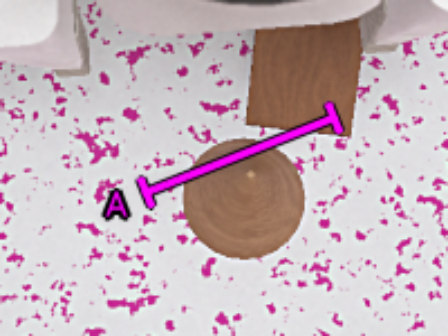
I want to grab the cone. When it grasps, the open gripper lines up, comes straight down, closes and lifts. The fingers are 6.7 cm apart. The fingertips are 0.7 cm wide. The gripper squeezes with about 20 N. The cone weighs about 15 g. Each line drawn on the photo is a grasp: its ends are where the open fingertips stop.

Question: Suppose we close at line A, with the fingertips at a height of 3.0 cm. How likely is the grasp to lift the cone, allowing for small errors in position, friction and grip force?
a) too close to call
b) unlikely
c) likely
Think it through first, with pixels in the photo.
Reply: Open fingertips: (146, 192) and (334, 117)
Way in: clear.
The fingers overlap it by 0.5 cm from their tips.
They meet a corner or a slope.
That's too steep for friction to hold.
Answer: b
